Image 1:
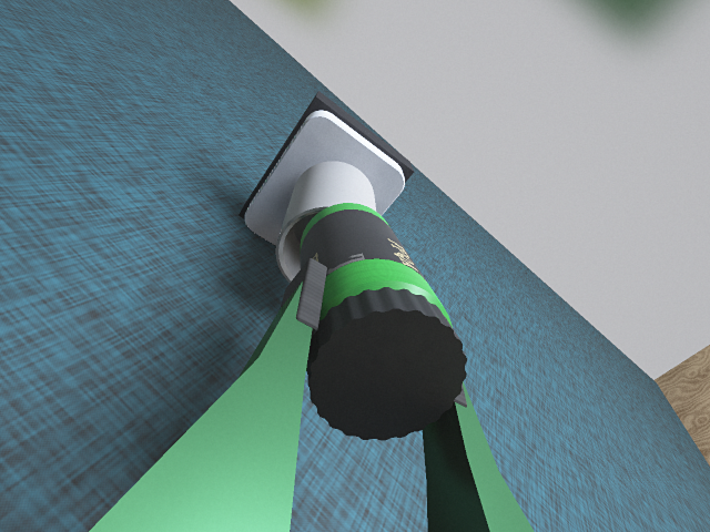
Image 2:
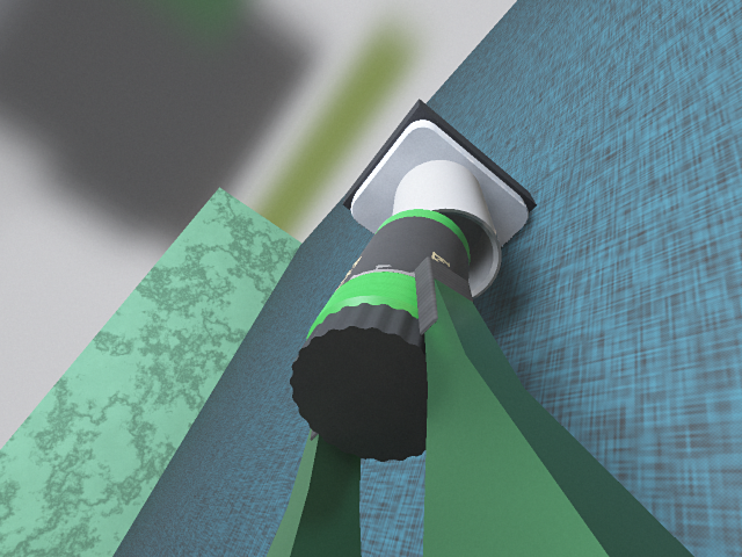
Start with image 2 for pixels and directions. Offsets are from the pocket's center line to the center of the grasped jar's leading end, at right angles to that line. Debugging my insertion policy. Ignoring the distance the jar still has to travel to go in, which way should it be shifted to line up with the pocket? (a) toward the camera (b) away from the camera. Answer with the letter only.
b
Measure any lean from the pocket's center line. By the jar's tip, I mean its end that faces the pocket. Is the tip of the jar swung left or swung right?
It's swung right.
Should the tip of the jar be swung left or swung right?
It should be swung left.
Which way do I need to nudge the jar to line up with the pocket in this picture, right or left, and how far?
Right, 11.1 mm
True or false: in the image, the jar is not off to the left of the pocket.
False
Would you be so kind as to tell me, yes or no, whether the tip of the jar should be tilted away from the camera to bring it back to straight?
No
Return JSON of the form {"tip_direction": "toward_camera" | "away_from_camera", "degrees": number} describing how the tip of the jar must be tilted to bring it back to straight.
{"tip_direction": "toward_camera", "degrees": 7.9}
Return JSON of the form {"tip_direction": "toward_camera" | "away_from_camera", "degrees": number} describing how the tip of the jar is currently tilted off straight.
{"tip_direction": "away_from_camera", "degrees": 7.9}
